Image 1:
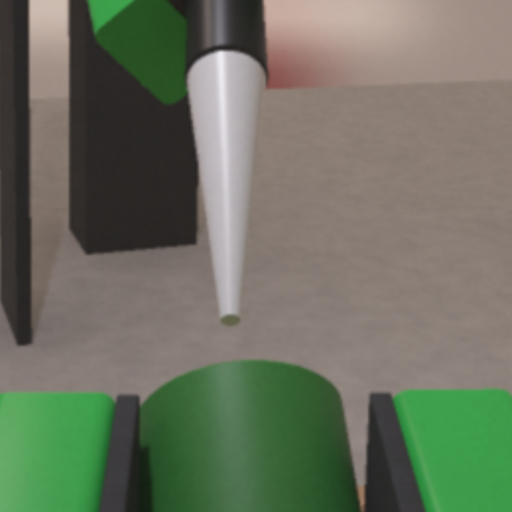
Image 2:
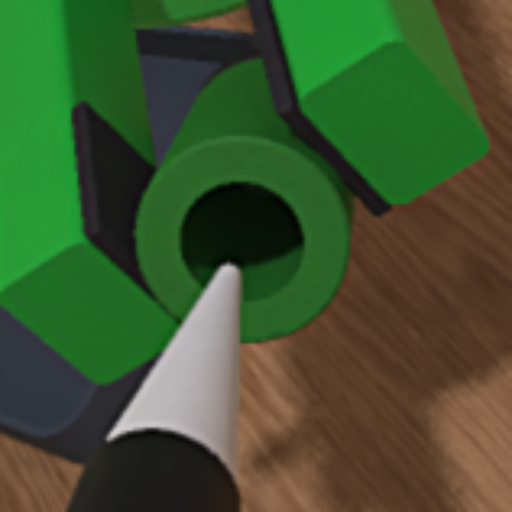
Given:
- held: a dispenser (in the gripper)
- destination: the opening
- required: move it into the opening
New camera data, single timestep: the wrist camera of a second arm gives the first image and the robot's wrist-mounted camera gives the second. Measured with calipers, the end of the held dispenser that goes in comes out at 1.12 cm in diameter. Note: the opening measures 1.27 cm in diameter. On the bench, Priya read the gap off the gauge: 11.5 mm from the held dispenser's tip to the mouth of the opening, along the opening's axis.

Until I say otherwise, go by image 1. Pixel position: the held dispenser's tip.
x=230, y=320

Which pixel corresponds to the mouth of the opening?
x=239, y=414

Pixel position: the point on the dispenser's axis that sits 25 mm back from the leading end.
x=228, y=163

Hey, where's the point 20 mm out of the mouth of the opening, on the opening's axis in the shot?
x=224, y=260

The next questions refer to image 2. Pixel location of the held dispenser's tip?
x=229, y=275

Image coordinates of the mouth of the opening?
x=241, y=242

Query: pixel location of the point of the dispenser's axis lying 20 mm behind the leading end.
x=200, y=368

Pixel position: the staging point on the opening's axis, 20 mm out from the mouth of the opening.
x=221, y=306

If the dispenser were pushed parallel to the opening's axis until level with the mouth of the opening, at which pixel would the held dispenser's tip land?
x=240, y=240

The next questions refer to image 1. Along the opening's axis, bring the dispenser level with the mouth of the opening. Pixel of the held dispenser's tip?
x=239, y=413

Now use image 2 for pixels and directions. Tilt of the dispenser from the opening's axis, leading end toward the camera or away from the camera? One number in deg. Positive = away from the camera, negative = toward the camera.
-5

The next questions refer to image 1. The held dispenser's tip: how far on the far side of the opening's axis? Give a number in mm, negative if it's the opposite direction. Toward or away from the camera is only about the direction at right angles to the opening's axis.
-0.2

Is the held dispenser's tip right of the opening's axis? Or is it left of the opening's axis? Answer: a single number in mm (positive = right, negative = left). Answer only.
0.1
